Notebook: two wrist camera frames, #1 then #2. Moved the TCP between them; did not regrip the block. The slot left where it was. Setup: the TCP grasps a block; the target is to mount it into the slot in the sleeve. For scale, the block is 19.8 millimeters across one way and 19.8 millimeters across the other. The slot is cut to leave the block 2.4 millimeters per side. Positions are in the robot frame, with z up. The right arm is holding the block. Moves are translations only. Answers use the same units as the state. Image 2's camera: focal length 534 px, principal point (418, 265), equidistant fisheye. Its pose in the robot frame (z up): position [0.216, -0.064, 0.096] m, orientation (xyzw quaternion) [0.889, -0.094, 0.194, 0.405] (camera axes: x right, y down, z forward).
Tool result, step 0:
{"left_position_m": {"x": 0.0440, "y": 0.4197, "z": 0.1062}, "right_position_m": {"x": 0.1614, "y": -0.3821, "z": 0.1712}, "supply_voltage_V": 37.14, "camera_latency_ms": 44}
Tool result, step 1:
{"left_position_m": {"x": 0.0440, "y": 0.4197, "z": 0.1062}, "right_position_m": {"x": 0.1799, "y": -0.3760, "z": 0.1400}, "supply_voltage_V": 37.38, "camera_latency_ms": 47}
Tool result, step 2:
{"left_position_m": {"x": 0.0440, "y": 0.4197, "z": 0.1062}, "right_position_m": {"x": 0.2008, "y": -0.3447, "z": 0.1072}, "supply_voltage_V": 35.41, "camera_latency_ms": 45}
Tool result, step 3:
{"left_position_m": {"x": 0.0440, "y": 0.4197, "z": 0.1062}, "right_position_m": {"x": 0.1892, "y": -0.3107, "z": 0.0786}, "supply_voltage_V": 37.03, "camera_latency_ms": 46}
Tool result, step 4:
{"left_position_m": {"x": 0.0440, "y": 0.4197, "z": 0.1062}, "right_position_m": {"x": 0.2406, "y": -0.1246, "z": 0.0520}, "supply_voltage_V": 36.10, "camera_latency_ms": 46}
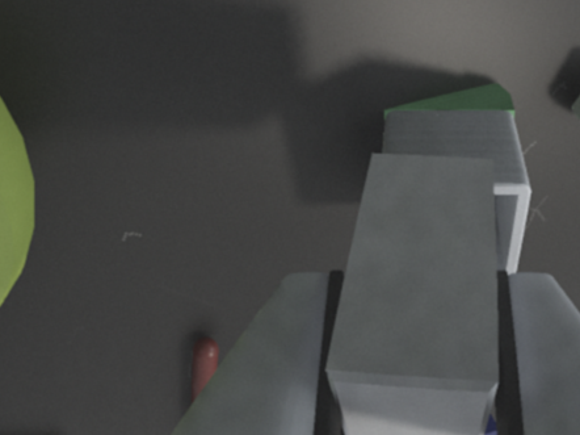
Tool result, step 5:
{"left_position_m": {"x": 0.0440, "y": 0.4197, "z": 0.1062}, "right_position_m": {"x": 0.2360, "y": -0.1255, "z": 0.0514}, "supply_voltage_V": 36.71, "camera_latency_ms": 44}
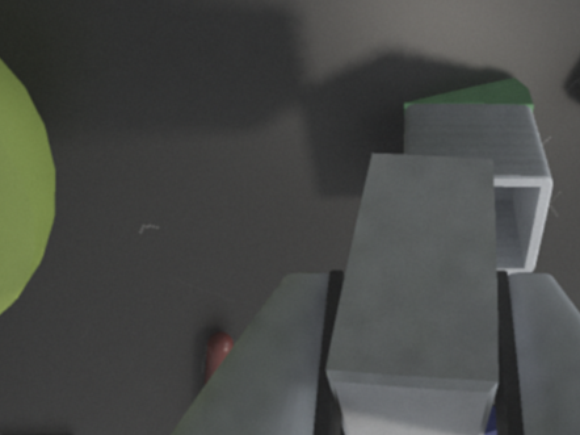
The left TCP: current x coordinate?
0.0440 m
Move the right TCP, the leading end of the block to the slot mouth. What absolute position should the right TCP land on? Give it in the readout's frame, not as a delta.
{"x": 0.2474, "y": -0.1414, "z": 0.0488}
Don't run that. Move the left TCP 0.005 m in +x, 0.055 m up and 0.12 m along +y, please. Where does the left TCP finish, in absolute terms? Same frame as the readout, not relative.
{"x": 0.0490, "y": 0.5397, "z": 0.1612}
